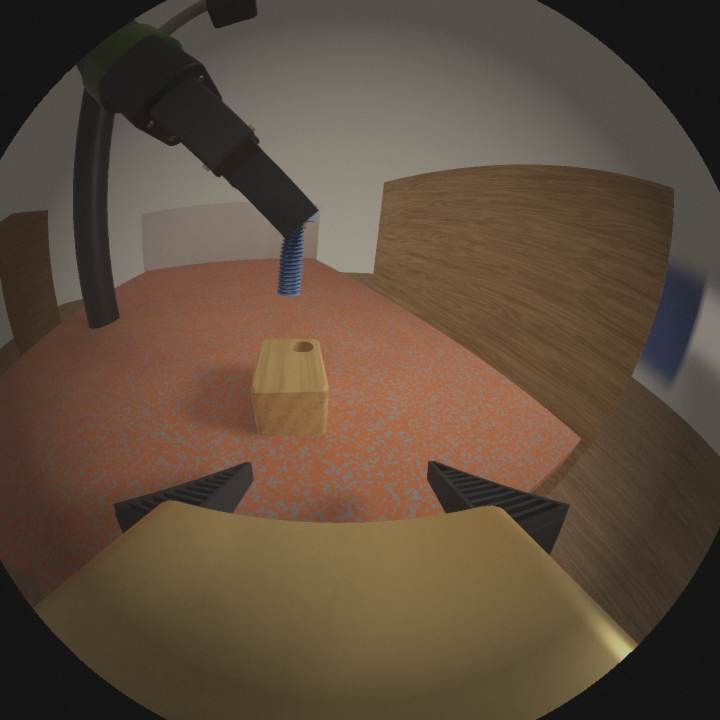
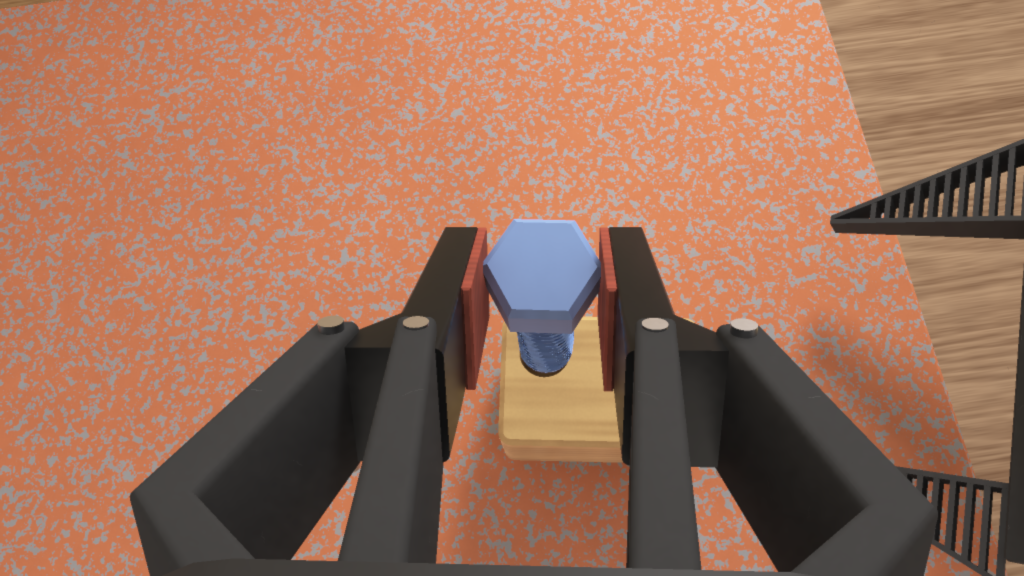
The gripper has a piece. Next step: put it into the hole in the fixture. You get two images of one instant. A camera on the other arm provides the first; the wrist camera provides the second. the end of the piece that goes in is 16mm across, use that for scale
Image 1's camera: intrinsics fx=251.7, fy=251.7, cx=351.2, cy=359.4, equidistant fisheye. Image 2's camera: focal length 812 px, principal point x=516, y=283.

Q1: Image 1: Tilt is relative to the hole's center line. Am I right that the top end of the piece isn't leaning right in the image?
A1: No

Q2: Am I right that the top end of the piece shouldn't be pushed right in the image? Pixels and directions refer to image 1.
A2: Yes

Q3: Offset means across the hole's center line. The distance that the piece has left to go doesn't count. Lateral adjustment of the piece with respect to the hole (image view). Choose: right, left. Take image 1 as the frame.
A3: Right

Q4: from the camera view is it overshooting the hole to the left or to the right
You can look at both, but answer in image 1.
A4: to the left

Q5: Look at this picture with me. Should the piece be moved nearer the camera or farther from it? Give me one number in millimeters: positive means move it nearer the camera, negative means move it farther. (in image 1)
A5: -1.3 mm

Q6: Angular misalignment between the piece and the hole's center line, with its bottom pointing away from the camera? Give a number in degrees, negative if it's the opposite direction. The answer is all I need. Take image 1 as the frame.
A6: 0
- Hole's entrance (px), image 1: x=301, y=346
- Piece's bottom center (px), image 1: x=288, y=293
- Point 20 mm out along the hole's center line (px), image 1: x=302, y=321
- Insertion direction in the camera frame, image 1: [-0.10, 0.87, 0.48]
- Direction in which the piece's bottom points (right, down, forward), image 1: [-0.14, 0.88, 0.46]
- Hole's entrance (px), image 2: x=544, y=352
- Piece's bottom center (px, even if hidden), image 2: x=546, y=348
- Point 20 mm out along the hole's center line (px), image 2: x=543, y=336
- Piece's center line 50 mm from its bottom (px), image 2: x=542, y=281
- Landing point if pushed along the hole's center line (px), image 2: x=547, y=380
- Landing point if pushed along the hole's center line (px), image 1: x=288, y=347
